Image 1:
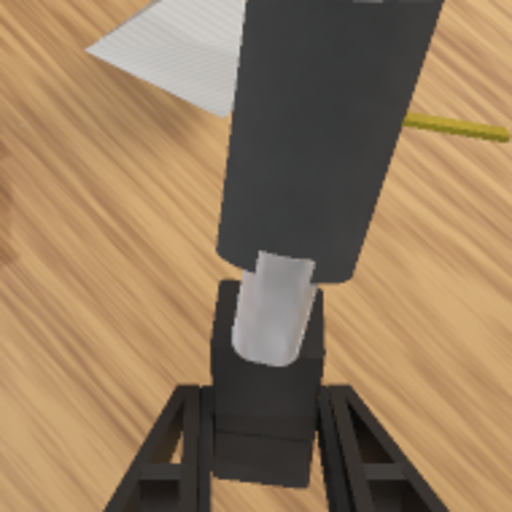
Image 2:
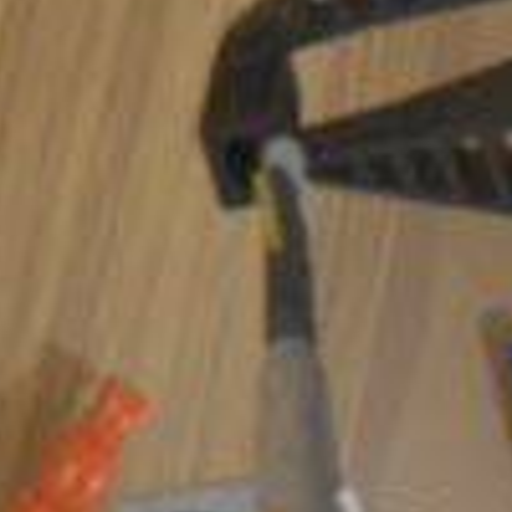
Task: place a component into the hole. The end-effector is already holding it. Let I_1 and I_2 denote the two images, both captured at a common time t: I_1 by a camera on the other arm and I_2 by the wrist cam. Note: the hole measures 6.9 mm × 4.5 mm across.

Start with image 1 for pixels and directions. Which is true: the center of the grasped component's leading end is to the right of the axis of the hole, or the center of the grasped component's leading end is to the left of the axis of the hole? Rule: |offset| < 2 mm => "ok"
ok
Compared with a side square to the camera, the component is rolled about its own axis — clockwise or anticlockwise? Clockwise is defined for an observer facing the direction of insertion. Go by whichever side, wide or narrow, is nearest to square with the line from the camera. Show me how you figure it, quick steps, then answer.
Across its leading end, its midline runs from (232, 337) to (298, 351)
Square to the camera, that would run from (232, 334) to (297, 354)
So it's rolled about 6° anticlockwise
Final answer: anticlockwise
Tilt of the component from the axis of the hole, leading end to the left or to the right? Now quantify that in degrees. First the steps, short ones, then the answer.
Leading end at (265, 344)
30 mm back along its center line: (319, 100)
If it were straight, that would be at (278, 74)
The difference has a component of 41.5 px to the right
At about 14.2 px/mm, that's 41.5 / 14.2 = 2.9 mm
Its rear end leans asin(2.9 / 30) = 6° that way, so its leading end points to the left
Final answer: left, 6 degrees
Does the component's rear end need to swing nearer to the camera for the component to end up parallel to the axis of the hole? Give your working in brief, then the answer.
If it were straight, the component would be seen about 37° from end-on
It's seen about 32° from end-on
Its rear end leans 37 - 32 = 5° nearer to the camera, so its leading end points further from the camera
Final answer: no
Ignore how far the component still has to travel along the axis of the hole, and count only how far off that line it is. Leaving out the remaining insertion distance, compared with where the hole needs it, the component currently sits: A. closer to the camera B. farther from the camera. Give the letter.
A
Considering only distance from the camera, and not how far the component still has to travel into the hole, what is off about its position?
It is too close to the camera
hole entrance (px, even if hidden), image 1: (269, 316)
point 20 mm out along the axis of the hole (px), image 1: (277, 162)
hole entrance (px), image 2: (246, 163)
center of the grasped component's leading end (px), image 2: (284, 164)
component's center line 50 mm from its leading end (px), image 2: (297, 466)
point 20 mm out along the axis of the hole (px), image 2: (229, 271)
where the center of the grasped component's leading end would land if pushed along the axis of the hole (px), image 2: (284, 158)
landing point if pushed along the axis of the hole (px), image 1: (264, 353)
